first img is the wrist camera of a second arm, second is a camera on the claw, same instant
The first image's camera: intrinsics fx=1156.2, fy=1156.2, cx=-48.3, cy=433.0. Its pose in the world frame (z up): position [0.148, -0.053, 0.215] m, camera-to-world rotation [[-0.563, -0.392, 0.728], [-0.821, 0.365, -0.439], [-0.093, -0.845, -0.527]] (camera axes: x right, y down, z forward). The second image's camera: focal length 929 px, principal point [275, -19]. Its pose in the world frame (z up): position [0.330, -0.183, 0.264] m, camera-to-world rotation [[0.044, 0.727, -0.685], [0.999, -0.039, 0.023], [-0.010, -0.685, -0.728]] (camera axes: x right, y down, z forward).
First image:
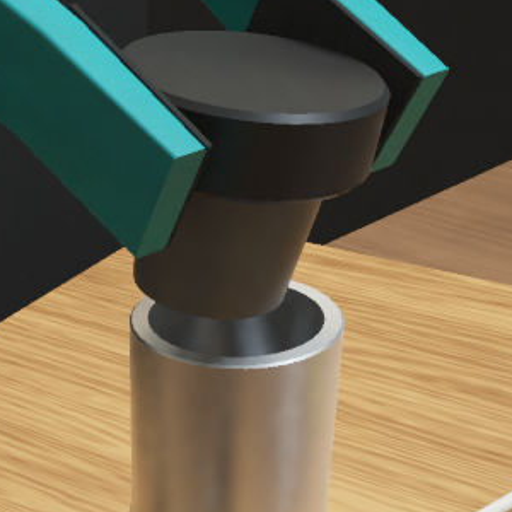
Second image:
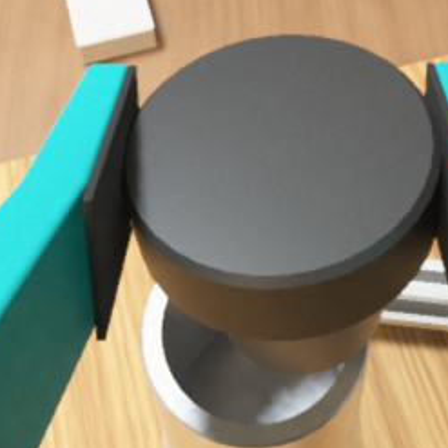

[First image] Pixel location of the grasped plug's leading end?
[208, 282]
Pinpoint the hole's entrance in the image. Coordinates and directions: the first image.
[234, 316]
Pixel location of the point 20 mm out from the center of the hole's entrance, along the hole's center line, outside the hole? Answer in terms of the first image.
[239, 203]
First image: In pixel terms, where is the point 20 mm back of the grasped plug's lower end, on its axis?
[231, 164]
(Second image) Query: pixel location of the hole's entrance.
[255, 324]
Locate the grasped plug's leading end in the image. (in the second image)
[301, 295]
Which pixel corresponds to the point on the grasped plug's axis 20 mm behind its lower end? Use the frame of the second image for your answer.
[288, 212]
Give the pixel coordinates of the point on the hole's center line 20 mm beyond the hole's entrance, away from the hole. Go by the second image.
[251, 263]
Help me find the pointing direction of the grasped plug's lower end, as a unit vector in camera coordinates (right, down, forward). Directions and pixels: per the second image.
[0.10, 0.76, 0.64]
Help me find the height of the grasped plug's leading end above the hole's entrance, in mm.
8.6
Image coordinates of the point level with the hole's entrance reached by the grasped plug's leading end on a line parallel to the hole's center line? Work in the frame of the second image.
[300, 319]
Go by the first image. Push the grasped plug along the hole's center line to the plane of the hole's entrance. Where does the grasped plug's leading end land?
[206, 330]
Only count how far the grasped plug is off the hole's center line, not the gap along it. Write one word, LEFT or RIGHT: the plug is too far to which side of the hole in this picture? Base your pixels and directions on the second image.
RIGHT
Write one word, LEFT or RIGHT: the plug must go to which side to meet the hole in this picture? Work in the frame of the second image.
LEFT
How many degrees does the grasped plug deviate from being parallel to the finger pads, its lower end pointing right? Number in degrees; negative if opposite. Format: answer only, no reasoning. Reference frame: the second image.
5
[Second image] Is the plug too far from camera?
Yes
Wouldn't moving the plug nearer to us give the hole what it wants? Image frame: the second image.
Yes
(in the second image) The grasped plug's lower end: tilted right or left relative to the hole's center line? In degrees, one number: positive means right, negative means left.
5
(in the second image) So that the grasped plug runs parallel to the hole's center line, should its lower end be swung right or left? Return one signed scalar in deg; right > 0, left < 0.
-5
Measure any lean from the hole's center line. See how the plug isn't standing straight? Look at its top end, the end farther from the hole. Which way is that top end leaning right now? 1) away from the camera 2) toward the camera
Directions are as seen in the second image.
1
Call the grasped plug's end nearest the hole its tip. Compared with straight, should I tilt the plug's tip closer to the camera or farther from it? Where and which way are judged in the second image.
Farther from the camera.
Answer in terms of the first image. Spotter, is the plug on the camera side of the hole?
Yes
